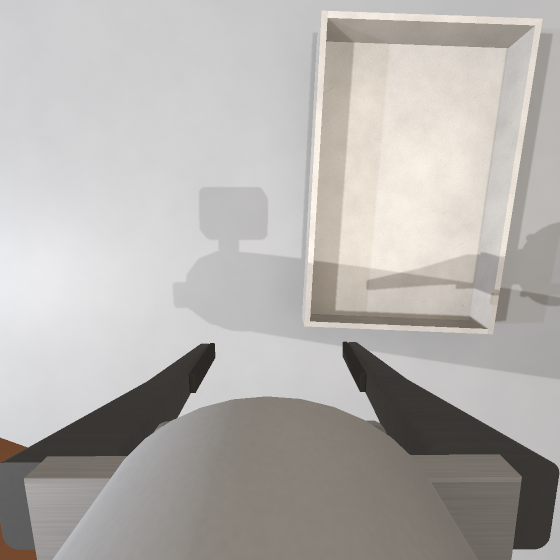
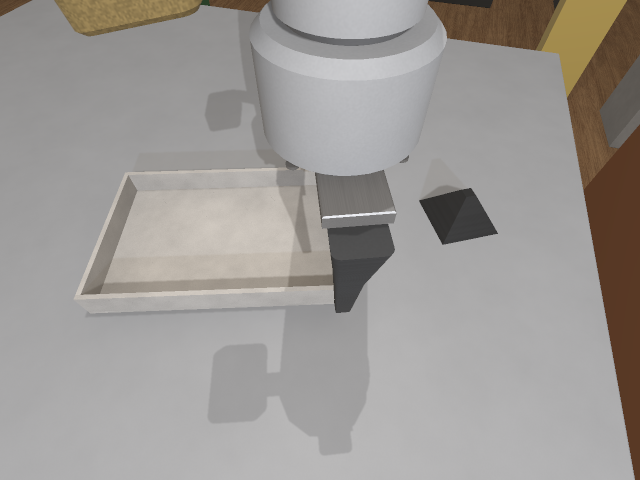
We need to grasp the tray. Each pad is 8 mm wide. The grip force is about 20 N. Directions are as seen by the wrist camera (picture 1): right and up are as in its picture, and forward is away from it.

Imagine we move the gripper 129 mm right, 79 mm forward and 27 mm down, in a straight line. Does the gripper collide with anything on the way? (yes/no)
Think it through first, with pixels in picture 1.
Path of the gripper's tip: (278, 349) to (450, 359)
Height above the table: 103 mm to 27 mm
Nothing is in the way.
Answer: no
